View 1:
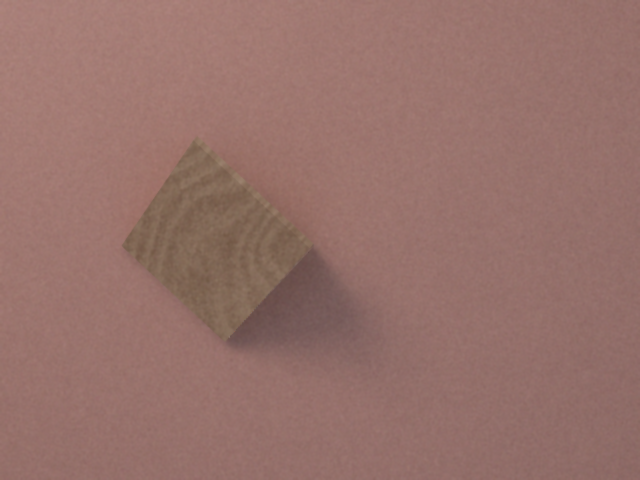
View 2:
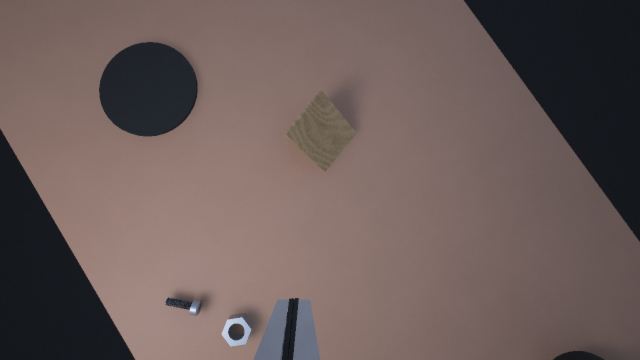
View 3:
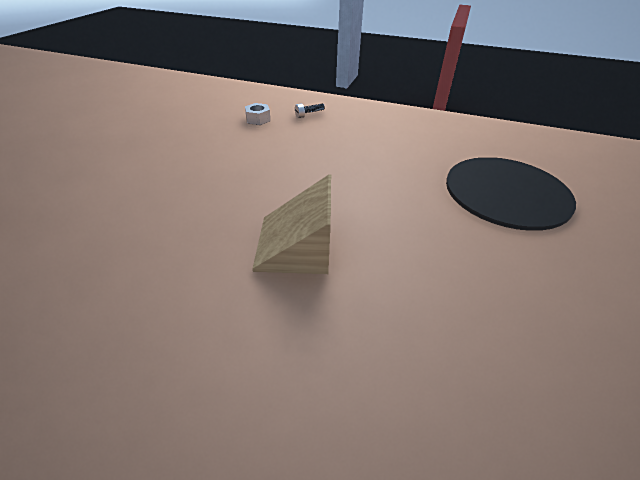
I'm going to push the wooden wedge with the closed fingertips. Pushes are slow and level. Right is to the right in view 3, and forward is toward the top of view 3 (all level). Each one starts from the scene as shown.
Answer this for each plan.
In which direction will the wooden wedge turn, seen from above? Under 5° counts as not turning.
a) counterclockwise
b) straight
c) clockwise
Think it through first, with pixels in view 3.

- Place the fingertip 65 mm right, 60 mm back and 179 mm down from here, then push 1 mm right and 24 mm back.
Center of mass: [303, 229]
Path: [303, 202] to [302, 221]
Looking along the push, its line passes 1 mm right of the center of mass.
That leaves almost no lever to turn it.
Answer: b

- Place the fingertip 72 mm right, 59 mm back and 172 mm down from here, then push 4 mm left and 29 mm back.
Center of mass: [303, 229]
Path: [312, 193] to [306, 216]
Looking along the push, its line passes 1 mm right of the center of mass.
That leaves almost no lever to turn it.
Answer: b

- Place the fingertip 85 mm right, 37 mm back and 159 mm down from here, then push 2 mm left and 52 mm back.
Center of mass: [303, 229]
Path: [329, 165] to [328, 204]
Looking along the push, its line passes 17 mm left of the center of mass.
Pushing on the left turns it clockwise.
Answer: c
